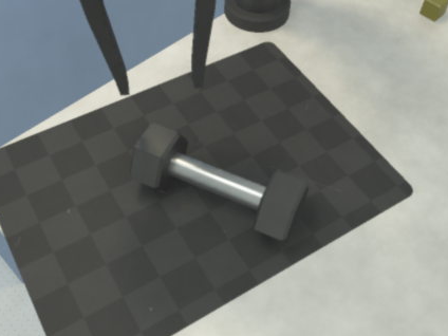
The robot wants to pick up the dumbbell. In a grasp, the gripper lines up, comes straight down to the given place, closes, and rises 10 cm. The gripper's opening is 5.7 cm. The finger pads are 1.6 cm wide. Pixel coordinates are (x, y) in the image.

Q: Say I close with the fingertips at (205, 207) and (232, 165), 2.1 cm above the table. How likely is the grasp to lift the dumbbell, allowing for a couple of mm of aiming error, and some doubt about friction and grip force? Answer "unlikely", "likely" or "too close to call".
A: likely
